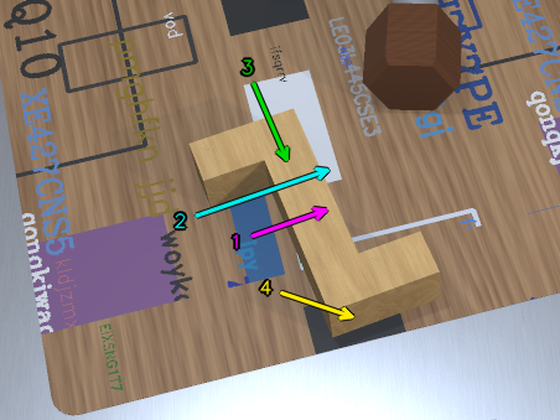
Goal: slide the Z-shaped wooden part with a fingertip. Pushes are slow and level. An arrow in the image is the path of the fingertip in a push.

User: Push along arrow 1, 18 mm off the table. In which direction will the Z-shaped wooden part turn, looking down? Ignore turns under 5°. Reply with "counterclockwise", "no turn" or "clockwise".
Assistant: no turn
